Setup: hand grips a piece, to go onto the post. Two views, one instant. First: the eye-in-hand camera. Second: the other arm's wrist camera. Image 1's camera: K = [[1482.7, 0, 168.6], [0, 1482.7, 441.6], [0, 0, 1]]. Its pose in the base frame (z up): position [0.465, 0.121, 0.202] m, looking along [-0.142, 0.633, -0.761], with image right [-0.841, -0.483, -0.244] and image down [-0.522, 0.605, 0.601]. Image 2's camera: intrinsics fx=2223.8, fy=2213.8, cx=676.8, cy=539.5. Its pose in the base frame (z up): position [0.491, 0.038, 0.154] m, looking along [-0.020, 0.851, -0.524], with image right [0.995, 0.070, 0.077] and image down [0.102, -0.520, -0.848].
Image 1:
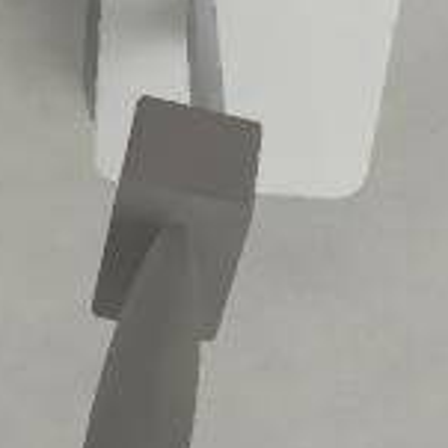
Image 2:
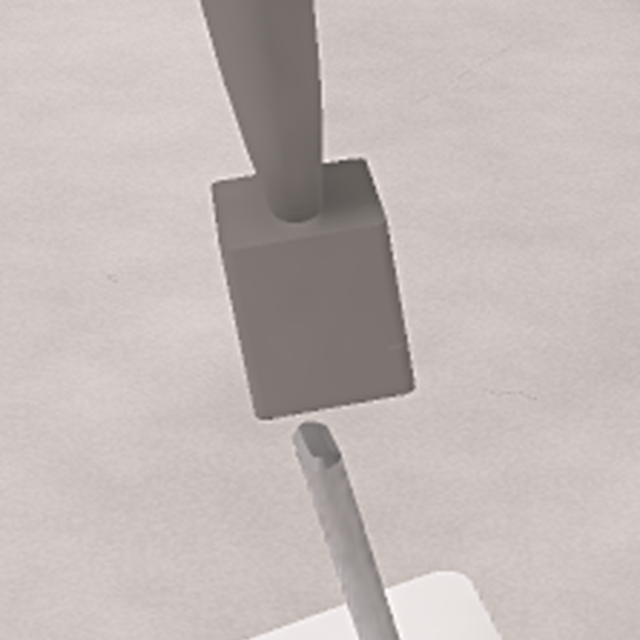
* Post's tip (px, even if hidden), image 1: (210, 149)
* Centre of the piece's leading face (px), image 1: (184, 176)
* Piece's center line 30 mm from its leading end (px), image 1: (150, 370)
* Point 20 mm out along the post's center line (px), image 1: (217, 248)
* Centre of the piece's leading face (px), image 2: (327, 367)
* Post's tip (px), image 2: (313, 438)
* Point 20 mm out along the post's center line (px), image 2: (247, 235)
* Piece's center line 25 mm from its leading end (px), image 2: (272, 77)
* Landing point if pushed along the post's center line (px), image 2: (346, 427)
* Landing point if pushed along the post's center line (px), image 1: (183, 148)
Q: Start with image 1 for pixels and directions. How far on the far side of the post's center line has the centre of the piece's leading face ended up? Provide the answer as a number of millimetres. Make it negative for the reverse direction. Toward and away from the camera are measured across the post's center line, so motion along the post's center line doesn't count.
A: 0
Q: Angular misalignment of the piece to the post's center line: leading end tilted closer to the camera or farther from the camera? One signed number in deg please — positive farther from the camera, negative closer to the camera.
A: -5.5
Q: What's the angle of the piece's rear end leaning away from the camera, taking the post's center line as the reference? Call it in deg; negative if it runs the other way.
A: 5.5
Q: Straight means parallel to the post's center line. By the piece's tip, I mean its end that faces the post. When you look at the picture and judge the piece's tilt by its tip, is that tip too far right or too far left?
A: The tip is too far right.
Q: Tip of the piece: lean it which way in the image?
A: Left
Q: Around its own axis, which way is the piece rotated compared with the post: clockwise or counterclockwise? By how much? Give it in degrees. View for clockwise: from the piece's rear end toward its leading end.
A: Clockwise, 6.9°
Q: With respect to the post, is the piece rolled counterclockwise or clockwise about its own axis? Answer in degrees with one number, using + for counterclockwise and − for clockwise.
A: -6.9
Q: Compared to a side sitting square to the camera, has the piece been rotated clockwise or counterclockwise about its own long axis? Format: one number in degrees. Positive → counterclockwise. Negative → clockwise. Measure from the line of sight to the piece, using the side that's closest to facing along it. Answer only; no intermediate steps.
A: -3.5
